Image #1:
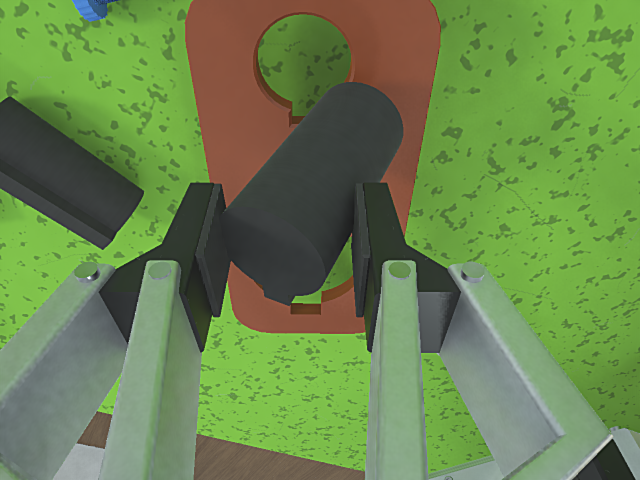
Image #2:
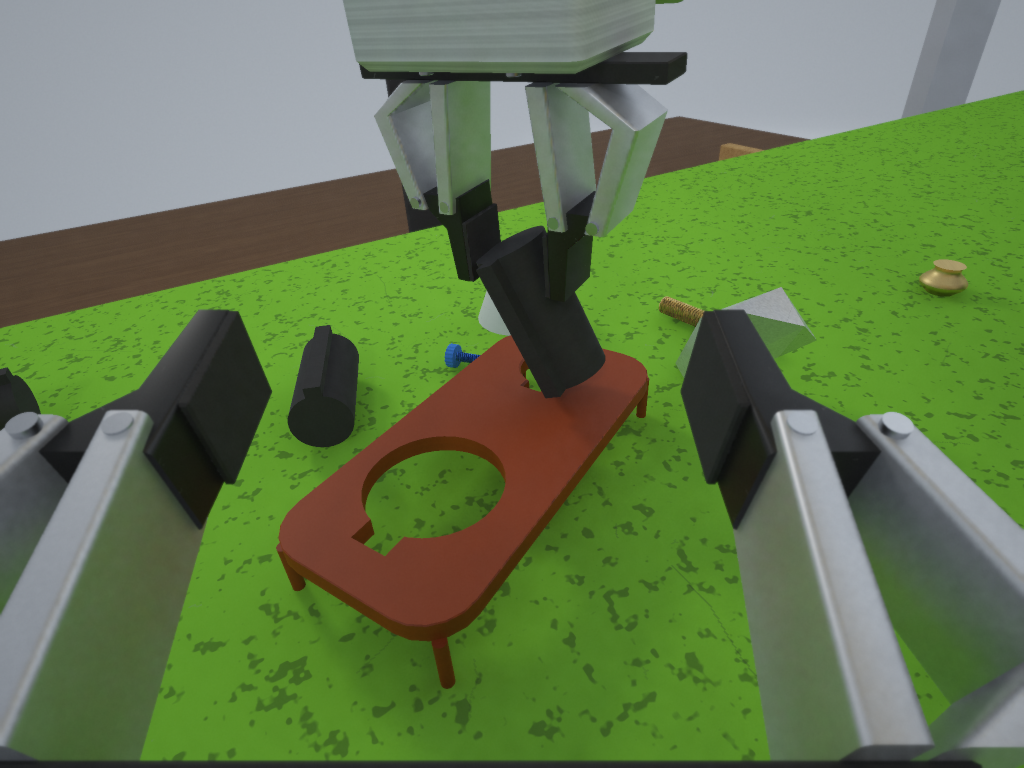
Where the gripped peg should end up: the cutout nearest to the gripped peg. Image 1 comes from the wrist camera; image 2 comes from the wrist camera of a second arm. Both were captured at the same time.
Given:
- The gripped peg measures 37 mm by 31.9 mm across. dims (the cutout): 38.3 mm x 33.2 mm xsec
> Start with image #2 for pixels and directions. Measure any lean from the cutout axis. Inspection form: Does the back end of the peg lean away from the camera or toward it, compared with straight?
The back end leans 6° away from the camera.

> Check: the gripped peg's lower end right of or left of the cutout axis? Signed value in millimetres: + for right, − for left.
9.6

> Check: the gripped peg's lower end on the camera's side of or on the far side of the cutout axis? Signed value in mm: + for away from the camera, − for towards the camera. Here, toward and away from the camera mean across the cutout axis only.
-22.6

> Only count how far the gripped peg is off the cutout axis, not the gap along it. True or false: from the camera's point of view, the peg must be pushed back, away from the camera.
True

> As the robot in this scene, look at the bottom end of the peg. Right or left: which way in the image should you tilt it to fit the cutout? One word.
left

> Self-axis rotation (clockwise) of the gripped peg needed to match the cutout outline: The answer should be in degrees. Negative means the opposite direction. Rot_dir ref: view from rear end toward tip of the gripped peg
1
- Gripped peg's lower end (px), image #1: (358, 125)
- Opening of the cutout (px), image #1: (304, 67)
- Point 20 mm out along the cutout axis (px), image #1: (302, 91)
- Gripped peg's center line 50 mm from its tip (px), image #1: (294, 218)
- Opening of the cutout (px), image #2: (553, 366)
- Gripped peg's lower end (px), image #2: (573, 370)
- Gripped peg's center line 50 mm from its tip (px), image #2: (525, 274)
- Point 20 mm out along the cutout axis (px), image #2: (552, 331)
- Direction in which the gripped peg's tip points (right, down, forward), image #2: [0.45, 0.80, 0.39]
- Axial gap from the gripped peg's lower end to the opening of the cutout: 12.2 mm
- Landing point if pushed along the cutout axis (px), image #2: (573, 391)
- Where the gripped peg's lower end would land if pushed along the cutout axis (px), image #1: (356, 110)

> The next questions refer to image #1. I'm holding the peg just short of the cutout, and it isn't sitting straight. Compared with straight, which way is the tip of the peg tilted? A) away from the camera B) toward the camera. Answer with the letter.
B

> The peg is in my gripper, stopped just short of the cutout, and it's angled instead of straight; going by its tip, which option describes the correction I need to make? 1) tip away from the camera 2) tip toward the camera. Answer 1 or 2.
1
